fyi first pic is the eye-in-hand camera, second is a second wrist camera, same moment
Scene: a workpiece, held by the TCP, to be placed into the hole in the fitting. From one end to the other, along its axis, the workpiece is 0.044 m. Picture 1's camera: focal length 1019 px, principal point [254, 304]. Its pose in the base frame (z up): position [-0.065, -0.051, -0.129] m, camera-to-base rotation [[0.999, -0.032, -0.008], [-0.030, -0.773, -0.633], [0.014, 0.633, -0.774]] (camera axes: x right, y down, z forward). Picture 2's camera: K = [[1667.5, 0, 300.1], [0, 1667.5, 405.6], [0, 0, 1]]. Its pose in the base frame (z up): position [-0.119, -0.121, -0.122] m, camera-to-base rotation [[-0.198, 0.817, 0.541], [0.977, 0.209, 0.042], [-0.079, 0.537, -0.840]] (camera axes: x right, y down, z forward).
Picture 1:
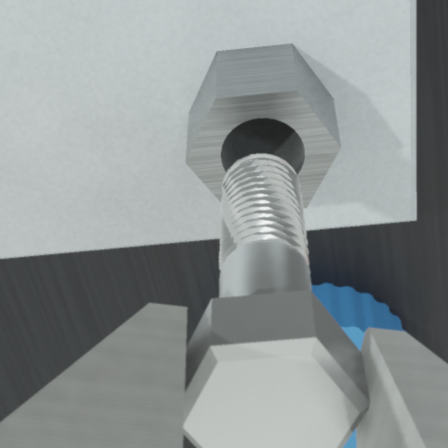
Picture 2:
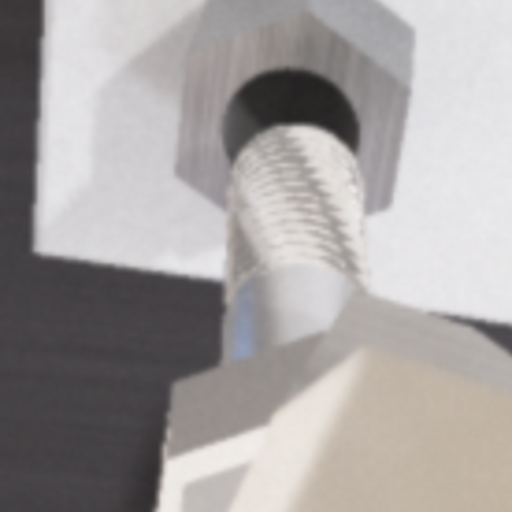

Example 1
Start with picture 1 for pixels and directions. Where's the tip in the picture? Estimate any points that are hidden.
[261, 187]

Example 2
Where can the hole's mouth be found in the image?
[262, 155]

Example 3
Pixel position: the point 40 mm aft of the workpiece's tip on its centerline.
[269, 389]

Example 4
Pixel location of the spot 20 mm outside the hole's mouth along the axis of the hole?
[266, 244]

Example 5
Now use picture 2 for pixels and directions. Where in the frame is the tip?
[294, 183]

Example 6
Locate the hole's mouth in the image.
[290, 133]

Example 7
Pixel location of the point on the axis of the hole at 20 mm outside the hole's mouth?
[266, 248]

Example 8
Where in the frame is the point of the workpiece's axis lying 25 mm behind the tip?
[299, 361]

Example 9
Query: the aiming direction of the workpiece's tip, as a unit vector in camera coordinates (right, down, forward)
[-0.01, -0.56, 0.83]

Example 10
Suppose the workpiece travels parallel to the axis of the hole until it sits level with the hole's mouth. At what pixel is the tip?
[304, 132]

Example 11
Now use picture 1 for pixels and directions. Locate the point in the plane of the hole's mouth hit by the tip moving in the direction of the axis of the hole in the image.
[259, 148]

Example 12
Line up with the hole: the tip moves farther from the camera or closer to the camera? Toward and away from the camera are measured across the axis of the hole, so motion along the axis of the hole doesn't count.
Farther

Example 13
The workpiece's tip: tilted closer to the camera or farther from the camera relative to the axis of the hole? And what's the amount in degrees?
Farther, 5 degrees

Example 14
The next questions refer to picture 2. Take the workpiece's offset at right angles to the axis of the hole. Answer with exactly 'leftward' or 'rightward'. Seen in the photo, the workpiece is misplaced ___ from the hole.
rightward

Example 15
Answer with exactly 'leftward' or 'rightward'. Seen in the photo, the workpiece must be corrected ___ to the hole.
leftward
